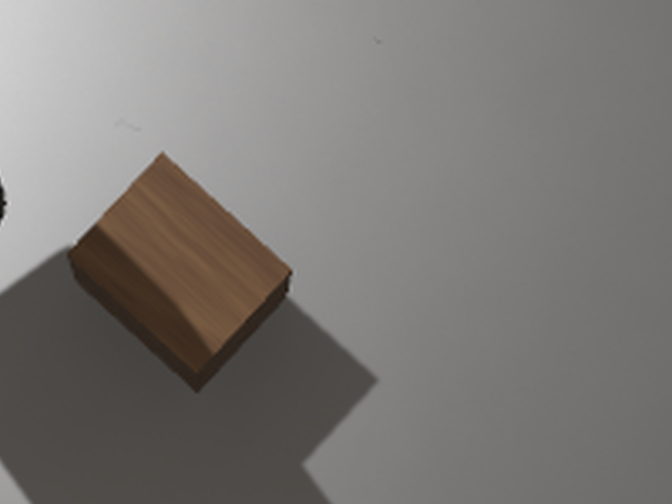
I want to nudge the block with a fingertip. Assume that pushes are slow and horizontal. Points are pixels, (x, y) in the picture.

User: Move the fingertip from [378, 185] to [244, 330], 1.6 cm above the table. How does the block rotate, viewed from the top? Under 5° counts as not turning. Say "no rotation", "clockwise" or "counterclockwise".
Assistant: clockwise
